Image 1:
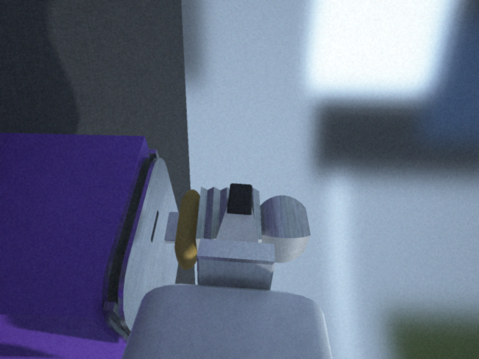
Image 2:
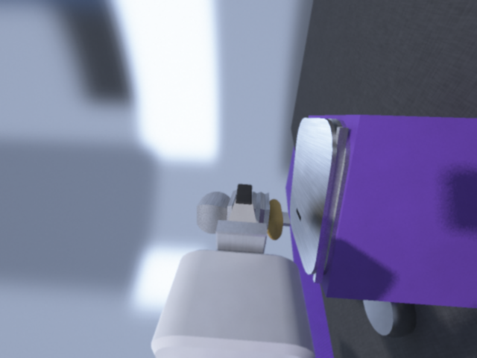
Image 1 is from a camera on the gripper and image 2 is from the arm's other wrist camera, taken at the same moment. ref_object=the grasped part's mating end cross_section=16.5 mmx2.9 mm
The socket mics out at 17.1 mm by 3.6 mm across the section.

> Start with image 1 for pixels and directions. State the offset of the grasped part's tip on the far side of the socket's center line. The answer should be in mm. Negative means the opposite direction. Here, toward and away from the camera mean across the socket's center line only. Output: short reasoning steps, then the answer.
Image 1: tip at (167, 227), socket at (154, 225)
Image 2: tip at (289, 219), socket at (298, 214)
Let g be the gap along the axis, d the offset away from image 1's camera, and s the offset downward in image 1
s ≈ 0.5 mm
In image 1 it looks 5.7 mm out along the axis: 0.96 g + 0.26 d = 5.7
In image 2 it looks 3.9 mm across the axis (down is positive): -1.0 d - 0.09 s = 3.9
Solving: g = 7.0 mm, d = -3.9 mm
Answer: -3.9
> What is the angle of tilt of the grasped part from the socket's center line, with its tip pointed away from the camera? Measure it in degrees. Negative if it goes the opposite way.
-3
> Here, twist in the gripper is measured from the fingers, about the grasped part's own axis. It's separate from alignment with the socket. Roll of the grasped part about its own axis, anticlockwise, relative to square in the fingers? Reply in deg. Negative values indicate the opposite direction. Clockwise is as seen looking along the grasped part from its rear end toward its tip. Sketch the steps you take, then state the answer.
Across its tip, its midline runs from (164, 241) to (169, 213)
Square in the fingers, that would run from (164, 238) to (169, 216)
So it's rolled about 14° anticlockwise
Answer: 14
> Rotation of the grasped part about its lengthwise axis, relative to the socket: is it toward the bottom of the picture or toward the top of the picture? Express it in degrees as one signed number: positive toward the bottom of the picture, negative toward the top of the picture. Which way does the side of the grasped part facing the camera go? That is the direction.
-2
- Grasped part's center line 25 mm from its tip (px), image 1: (219, 228)
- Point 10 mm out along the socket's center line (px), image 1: (175, 226)
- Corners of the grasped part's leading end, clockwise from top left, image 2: (288, 212), (290, 223), (290, 226), (287, 215)
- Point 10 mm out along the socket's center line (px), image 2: (284, 213)
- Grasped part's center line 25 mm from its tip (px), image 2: (254, 215)
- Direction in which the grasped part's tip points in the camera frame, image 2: [0.99, 0.09, -0.07]
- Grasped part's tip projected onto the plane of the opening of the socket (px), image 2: (298, 219)
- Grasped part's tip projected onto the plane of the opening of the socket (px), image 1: (152, 226)
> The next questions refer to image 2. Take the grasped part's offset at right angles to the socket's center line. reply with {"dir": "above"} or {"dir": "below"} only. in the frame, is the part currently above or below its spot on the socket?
{"dir": "below"}
